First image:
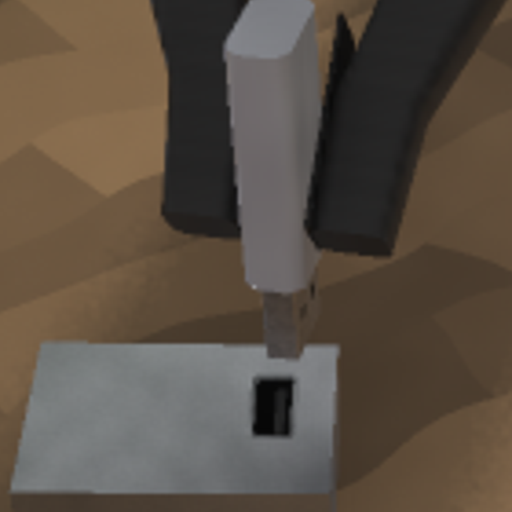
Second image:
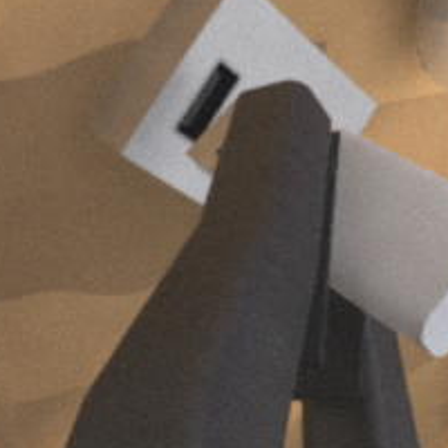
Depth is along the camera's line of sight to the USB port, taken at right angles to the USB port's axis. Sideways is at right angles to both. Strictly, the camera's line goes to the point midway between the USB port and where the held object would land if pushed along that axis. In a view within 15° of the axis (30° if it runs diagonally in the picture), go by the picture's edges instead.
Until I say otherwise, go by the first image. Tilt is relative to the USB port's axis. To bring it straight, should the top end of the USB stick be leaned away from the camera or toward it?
Lean it 2 degrees toward the camera.

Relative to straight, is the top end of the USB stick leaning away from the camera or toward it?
It leans 2 degrees away from the camera.

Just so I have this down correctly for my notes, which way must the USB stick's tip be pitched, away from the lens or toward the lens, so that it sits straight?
Away

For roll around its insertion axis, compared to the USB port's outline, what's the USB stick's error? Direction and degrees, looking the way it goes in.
Clockwise 11°

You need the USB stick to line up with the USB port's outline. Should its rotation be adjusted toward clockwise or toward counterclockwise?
It should be adjusted toward counterclockwise.

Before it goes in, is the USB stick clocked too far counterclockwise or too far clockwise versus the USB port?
clockwise

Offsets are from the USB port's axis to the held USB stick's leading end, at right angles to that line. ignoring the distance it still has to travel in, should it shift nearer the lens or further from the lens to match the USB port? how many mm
nearer the lens, 2.5 mm

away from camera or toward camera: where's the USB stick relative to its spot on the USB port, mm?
away from camera, 2.5 mm

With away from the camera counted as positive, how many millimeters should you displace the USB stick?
-2.5 mm

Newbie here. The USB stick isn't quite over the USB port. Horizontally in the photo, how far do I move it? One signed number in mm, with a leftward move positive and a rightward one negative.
+3.3 mm
